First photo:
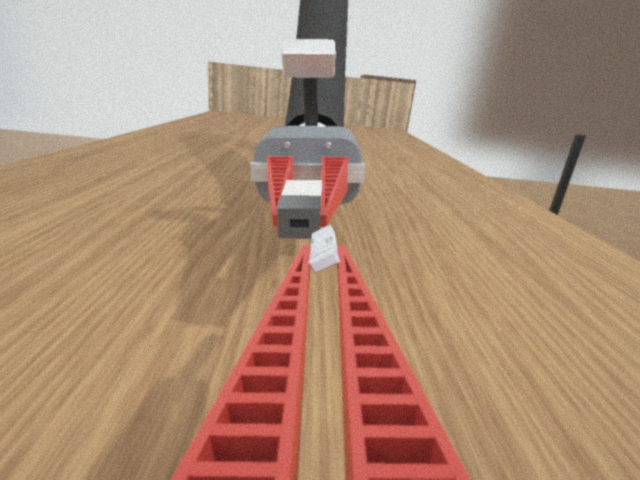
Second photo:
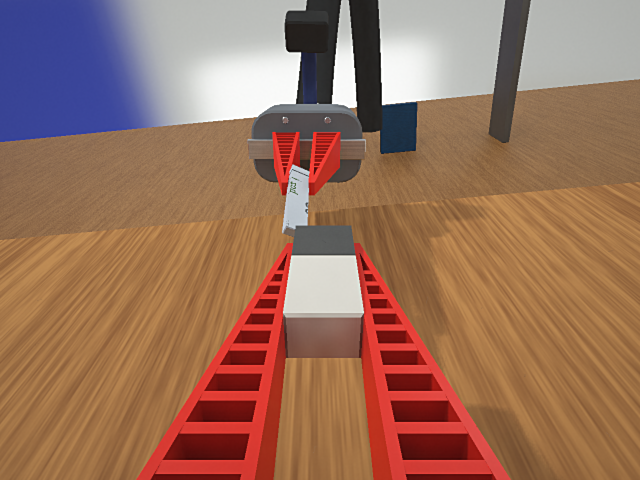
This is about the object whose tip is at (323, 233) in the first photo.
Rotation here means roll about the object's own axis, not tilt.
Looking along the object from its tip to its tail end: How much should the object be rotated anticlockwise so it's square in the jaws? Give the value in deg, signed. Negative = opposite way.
26
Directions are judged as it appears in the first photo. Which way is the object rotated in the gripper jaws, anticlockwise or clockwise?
Anticlockwise
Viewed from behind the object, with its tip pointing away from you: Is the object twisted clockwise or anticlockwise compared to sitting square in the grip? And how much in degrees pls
26° anticlockwise
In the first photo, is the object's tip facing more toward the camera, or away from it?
Away
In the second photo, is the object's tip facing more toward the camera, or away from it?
Toward
